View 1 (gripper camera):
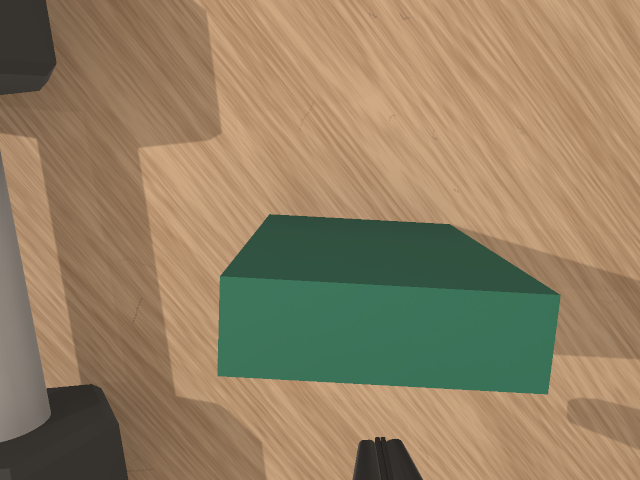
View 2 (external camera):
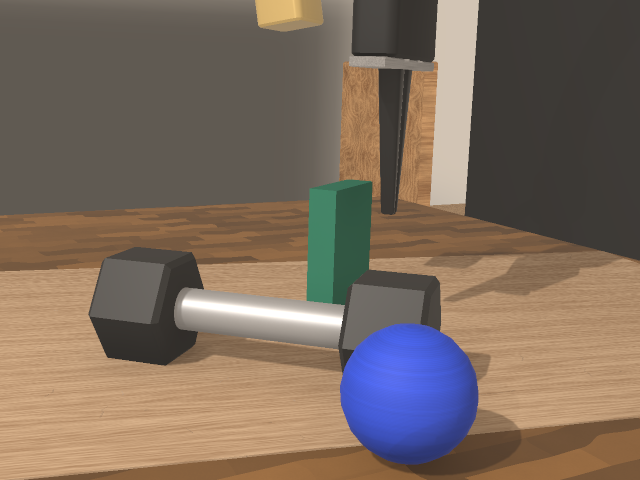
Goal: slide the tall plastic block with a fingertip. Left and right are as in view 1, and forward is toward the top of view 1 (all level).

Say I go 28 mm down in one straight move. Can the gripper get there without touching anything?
Yes
